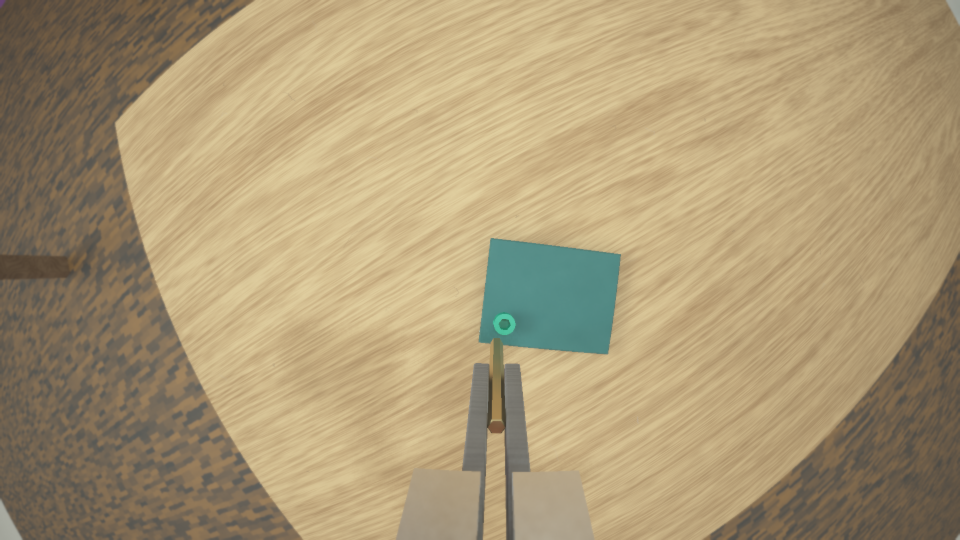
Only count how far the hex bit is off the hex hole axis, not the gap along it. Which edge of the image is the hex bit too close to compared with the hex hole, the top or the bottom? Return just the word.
bottom
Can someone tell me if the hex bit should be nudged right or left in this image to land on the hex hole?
It should be nudged right.
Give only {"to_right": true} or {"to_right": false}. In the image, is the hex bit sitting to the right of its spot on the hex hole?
{"to_right": false}
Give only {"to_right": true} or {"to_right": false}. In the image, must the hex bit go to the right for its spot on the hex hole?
{"to_right": true}
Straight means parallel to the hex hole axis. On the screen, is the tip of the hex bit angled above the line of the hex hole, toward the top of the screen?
Yes
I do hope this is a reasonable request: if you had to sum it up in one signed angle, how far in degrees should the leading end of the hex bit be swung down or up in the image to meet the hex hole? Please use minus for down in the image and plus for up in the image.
-9°
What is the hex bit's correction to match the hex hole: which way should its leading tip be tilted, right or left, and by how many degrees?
Left, 2 degrees
